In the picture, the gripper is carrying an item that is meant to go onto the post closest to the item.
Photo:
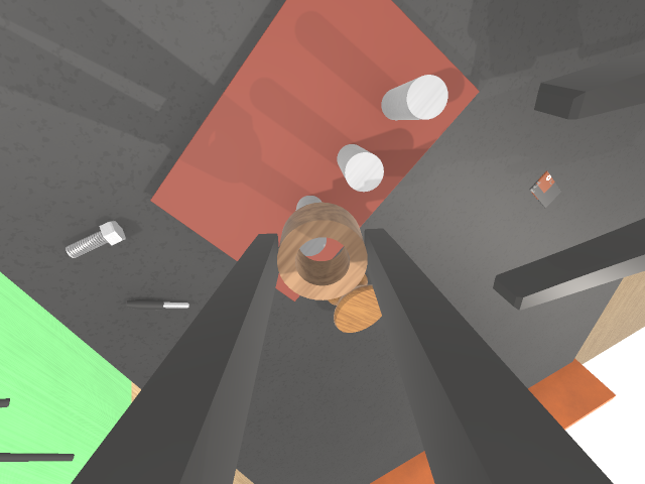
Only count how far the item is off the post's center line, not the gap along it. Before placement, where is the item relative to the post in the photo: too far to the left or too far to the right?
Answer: It's too far to the right.

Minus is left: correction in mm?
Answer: -6 mm

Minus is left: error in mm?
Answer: 6 mm

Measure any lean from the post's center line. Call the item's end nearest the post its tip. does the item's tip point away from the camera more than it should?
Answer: no
